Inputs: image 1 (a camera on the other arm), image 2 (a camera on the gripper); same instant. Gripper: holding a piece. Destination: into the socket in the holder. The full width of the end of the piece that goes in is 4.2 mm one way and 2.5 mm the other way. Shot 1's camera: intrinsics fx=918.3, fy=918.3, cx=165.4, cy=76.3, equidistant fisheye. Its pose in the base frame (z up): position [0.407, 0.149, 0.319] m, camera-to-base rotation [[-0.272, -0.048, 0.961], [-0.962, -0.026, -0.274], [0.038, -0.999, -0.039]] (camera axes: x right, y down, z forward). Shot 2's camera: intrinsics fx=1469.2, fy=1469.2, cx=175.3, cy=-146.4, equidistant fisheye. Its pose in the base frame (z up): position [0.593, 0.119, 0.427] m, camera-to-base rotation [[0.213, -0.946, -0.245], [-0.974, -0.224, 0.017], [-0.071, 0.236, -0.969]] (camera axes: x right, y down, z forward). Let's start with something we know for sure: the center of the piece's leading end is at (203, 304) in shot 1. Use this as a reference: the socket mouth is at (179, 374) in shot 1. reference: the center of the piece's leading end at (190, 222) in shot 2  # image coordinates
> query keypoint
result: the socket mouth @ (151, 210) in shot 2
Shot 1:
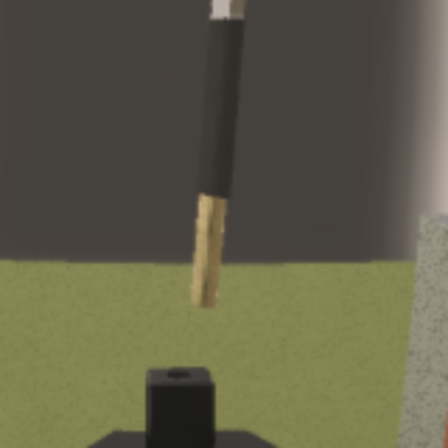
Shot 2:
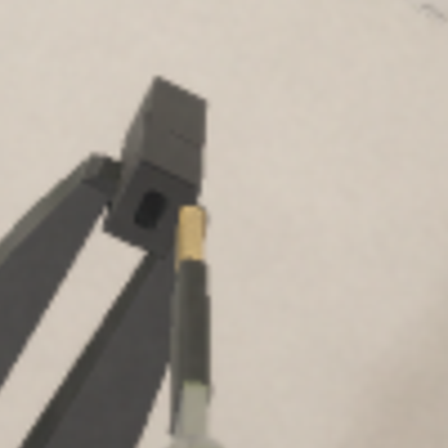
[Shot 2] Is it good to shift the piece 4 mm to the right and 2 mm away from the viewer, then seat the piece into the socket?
No. That move goes the wrong way. Swing the piece's tail end 2.5 degrees to the left and 6.7 degrees toward the viewer, pivoting on its tip. Twist it 17.1 degrees clockwise, as seen from its tail end. Move the piece 4 mm to the left and 2 mm away from the viewer. Then push it straight in.
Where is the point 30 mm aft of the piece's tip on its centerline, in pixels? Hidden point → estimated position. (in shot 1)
(222, 76)
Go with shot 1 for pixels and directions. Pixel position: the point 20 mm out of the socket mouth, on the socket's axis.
(178, 220)
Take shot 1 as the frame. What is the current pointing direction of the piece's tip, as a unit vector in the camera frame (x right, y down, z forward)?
[-0.08, 1.00, -0.02]
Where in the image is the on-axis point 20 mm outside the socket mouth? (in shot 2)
(140, 273)
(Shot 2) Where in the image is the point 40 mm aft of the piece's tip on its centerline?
(190, 429)
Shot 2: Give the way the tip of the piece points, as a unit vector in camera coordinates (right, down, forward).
[0.01, -0.21, 0.98]
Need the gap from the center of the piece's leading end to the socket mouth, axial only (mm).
9 mm
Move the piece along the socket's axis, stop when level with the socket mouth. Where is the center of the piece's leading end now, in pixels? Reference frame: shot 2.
(192, 197)
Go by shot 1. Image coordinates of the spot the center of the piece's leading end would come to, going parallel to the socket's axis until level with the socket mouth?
(203, 368)
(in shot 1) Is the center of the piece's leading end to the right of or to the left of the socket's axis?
Right
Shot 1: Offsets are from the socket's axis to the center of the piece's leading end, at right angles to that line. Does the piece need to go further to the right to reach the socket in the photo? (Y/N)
N
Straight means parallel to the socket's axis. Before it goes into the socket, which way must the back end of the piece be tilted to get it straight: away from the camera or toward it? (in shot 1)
The back end must be tilted 5.2° away from the camera.
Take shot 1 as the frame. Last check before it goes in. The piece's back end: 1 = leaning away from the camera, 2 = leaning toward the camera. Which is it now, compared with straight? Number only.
2
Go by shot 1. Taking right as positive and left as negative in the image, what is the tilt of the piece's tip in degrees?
-4.9°
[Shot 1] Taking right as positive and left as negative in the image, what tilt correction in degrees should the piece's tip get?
4.9°
